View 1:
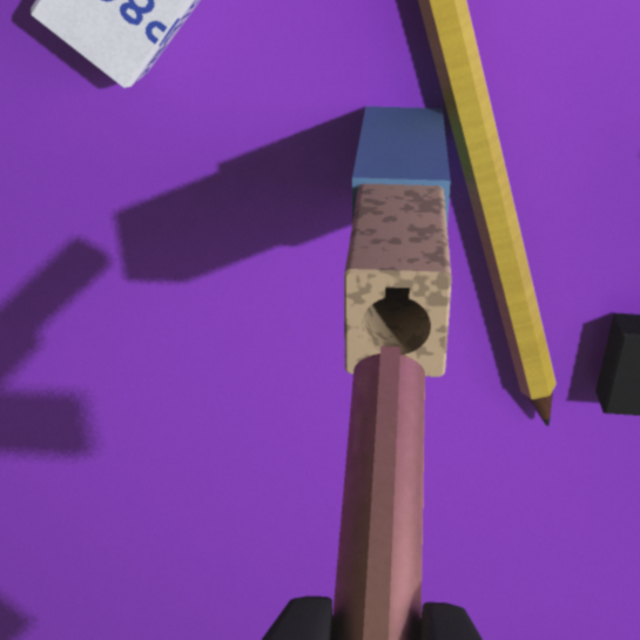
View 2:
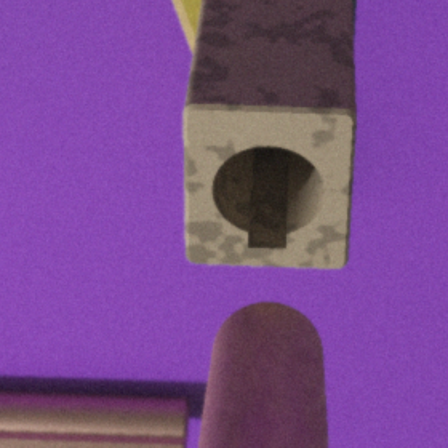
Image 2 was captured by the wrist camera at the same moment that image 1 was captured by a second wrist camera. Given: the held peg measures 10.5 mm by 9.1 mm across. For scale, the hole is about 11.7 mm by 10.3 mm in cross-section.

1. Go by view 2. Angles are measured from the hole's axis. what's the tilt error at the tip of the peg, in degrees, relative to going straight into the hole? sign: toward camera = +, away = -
-21.5°
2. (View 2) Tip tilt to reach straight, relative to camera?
21.5° toward the camera.
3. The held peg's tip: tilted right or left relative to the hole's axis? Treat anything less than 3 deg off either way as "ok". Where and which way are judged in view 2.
ok
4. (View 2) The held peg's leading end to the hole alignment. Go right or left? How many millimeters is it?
left, 0.7 mm
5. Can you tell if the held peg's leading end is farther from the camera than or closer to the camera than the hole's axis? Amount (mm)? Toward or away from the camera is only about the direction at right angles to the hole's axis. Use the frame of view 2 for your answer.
farther, 3.6 mm
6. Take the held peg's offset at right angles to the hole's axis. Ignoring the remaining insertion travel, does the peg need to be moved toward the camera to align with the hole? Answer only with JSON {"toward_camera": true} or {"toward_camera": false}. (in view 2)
{"toward_camera": true}
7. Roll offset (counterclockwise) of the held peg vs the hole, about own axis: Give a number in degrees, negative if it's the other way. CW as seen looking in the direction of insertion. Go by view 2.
-1.0
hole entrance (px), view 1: [396, 326]
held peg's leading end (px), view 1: [389, 371]
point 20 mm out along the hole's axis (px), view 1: [392, 412]
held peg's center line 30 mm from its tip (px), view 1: [376, 620]
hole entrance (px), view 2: [268, 191]
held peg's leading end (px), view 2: [267, 353]
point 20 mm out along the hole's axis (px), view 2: [259, 350]
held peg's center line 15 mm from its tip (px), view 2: [264, 439]
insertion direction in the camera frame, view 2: [0.03, -0.49, 0.87]
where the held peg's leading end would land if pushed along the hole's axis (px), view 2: [274, 223]
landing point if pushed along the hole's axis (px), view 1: [392, 304]
